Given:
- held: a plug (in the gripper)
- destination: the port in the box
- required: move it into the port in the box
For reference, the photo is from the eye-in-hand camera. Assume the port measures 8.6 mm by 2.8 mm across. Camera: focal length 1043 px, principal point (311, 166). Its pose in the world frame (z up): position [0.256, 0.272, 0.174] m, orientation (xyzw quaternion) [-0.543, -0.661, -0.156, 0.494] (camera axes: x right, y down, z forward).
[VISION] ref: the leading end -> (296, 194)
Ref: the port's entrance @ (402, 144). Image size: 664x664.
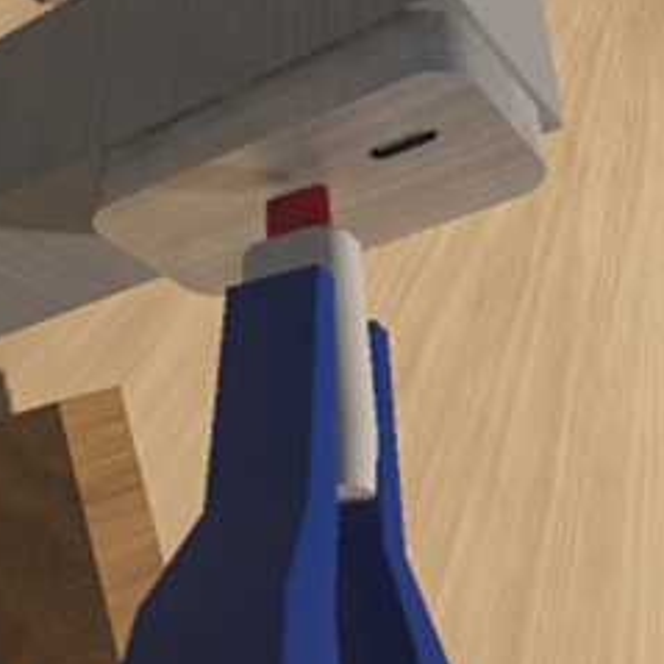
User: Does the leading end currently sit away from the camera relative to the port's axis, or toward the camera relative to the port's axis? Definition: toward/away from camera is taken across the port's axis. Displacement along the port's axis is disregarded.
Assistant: away

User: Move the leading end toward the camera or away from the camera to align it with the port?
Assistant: toward

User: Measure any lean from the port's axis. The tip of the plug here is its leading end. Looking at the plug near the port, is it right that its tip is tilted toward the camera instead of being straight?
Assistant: Yes

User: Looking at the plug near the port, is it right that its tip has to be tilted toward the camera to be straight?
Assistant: No

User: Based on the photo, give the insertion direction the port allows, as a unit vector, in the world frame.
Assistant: [-0.99, 0.14, 0.00]

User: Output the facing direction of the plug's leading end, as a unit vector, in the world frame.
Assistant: [-1.00, 0.03, 0.00]

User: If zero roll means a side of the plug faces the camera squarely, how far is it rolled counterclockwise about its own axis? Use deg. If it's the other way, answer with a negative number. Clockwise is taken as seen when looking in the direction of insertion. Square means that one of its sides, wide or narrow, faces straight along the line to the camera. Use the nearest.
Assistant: 26
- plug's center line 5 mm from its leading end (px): (298, 232)
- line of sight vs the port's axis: 53°
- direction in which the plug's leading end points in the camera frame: [-0.06, -0.86, 0.51]
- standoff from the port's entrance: 1.2 mm
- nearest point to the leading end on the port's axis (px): (403, 152)
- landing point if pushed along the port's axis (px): (296, 186)
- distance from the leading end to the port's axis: 14.5 mm
